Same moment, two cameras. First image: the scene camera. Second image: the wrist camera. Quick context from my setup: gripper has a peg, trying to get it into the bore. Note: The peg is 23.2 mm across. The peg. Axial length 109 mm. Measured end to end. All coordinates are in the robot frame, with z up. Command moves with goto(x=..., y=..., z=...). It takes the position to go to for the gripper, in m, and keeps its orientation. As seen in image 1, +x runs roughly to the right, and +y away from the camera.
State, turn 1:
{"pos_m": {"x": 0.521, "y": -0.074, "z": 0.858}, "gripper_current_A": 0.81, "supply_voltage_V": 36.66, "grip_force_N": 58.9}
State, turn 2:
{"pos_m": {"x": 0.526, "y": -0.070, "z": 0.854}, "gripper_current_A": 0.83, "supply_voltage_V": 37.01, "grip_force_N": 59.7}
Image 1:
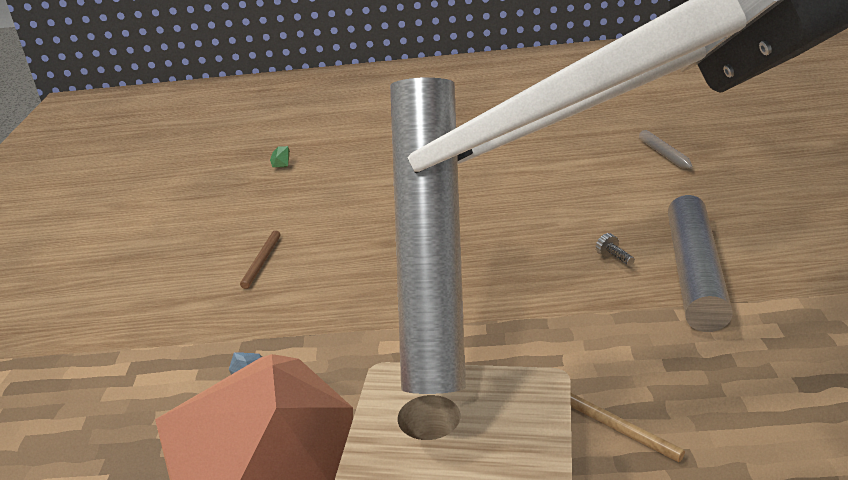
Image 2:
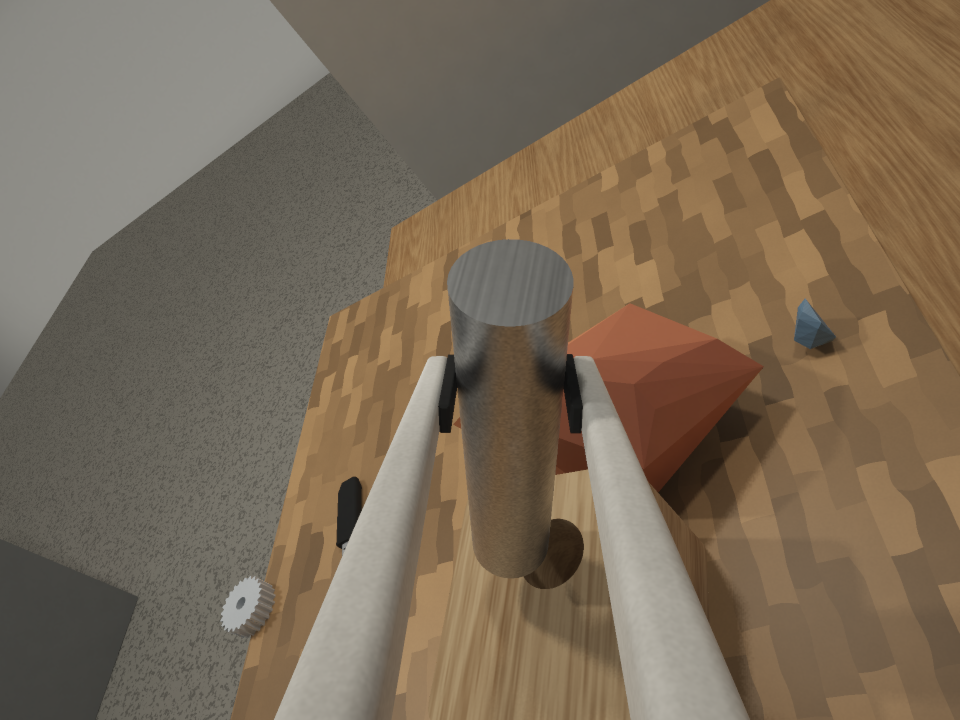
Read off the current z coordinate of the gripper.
0.854
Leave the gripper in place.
goto(x=0.526, y=-0.070, z=0.854)
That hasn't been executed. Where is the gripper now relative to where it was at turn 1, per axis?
{"x": 0.005, "y": 0.004, "z": -0.004}
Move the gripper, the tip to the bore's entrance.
goto(x=0.523, y=-0.066, z=0.836)
